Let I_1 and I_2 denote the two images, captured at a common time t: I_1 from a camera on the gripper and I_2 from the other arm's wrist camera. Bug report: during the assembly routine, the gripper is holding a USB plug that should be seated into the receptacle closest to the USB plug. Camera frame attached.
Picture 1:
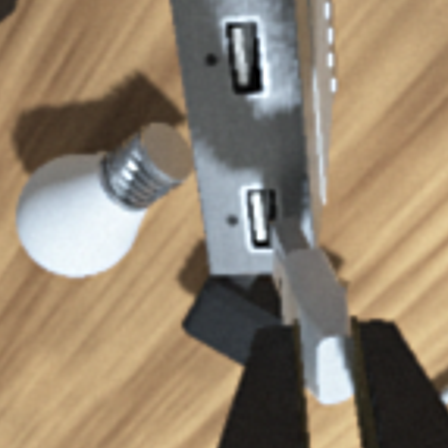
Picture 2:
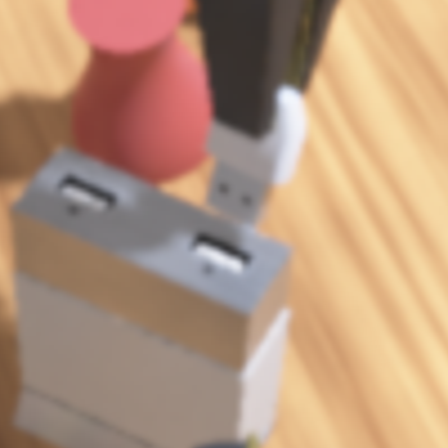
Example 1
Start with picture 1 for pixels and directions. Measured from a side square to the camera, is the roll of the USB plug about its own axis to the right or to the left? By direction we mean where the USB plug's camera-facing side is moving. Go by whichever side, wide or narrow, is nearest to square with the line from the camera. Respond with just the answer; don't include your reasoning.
Right

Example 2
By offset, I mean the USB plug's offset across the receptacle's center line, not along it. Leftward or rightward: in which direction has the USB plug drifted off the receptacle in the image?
Rightward

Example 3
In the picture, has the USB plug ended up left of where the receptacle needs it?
No

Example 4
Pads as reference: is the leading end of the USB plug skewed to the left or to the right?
Left

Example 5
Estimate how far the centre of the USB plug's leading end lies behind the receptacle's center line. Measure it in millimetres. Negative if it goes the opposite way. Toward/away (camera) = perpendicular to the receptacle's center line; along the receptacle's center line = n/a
-0.7

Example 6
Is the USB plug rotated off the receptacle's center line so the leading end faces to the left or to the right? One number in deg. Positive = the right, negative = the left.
-18

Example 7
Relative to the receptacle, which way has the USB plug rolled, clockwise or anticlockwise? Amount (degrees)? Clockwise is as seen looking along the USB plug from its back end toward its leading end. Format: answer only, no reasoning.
3° clockwise

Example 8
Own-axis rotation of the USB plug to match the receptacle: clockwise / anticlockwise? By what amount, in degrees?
3° anticlockwise
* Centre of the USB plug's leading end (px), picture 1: (284, 247)
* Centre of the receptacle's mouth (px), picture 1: (263, 219)
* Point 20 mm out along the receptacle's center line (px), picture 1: (250, 295)
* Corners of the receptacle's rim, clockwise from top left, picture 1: (244, 189), (274, 188), (281, 248), (252, 249)
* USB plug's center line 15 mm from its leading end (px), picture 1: (308, 304)
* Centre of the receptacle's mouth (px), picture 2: (221, 251)
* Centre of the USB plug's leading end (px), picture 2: (234, 213)
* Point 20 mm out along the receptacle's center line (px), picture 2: (226, 187)
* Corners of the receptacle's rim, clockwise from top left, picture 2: (199, 230), (255, 255), (243, 273), (187, 248)
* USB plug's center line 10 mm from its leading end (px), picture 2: (245, 172)
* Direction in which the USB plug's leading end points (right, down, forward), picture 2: [-0.28, 0.83, 0.49]
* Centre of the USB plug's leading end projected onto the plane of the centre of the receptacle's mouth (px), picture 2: (232, 237)
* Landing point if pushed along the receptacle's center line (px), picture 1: (288, 219)
